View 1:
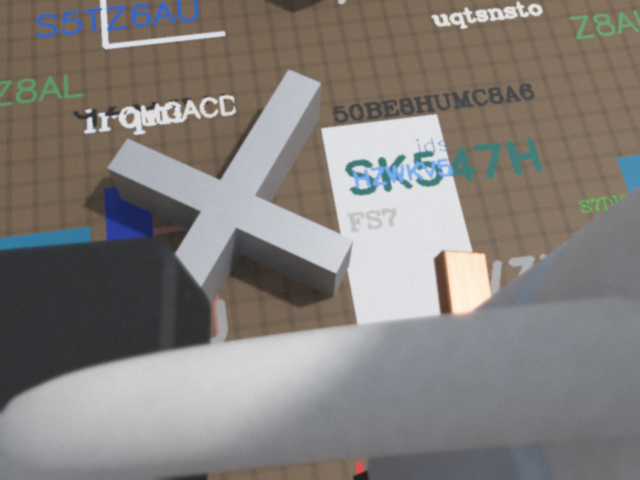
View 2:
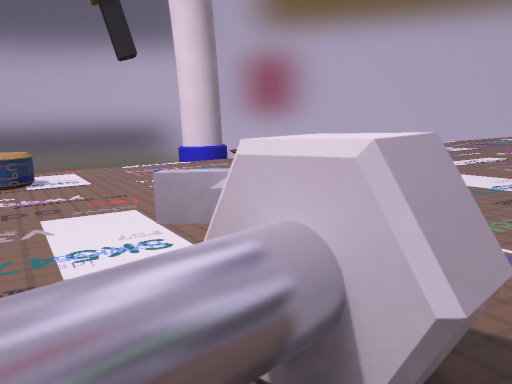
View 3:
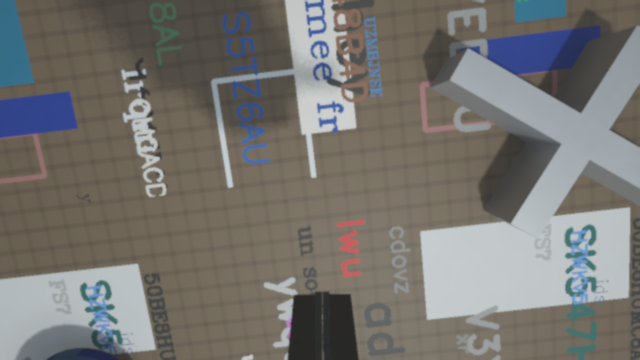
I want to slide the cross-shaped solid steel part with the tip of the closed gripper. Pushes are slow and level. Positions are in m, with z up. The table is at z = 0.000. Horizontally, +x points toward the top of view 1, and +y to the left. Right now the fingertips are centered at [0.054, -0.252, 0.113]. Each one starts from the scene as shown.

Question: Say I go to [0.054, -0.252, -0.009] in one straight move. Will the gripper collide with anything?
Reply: Yes.

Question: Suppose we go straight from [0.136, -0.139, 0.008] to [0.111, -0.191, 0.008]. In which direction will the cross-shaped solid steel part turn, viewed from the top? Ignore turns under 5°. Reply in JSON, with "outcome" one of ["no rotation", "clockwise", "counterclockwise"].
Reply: {"outcome": "counterclockwise"}

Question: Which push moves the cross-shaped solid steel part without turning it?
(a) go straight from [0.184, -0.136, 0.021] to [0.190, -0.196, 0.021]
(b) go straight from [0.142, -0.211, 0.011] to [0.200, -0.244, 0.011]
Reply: (a)

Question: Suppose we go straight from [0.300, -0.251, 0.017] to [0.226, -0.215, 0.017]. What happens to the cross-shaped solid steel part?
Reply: It slides along with almost no turn.

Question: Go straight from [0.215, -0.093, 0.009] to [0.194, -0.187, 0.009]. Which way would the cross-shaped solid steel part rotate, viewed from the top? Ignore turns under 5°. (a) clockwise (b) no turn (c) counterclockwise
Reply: a
